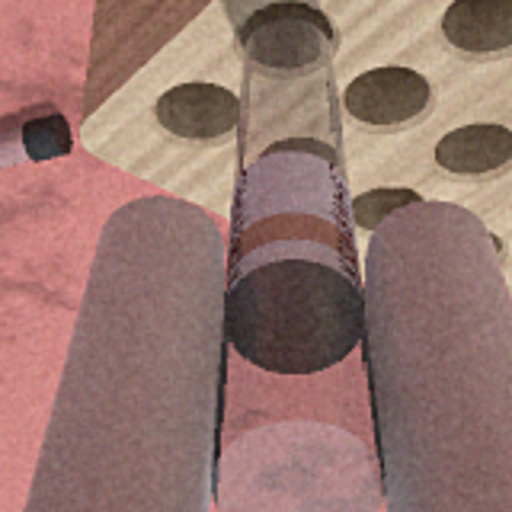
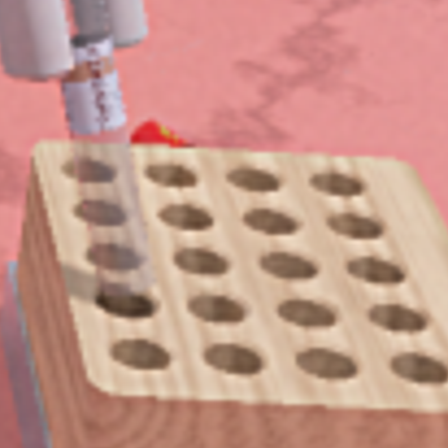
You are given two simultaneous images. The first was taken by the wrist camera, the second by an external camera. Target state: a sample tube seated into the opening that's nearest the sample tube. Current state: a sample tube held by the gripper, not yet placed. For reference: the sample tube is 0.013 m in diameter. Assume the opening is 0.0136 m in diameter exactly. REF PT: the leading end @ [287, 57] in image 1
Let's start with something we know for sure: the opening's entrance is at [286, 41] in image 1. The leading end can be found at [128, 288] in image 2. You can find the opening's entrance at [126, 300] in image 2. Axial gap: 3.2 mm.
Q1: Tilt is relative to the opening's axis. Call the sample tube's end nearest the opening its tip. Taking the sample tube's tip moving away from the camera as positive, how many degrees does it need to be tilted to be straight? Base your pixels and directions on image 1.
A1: -22°

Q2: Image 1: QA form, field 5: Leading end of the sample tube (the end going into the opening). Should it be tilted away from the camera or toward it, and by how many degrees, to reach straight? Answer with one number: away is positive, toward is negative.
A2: -22°

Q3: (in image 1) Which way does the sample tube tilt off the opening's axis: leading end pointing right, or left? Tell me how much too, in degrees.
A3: right, 1 degree

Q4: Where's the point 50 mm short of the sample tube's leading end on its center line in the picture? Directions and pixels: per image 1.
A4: [292, 260]

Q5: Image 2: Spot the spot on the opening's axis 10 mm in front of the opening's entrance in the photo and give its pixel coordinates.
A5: [132, 263]

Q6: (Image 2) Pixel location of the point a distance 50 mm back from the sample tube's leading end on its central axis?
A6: [88, 80]

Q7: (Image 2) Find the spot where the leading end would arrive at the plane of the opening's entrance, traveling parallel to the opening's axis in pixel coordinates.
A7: [126, 300]

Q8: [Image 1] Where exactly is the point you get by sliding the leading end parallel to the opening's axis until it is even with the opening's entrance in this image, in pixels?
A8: [286, 41]
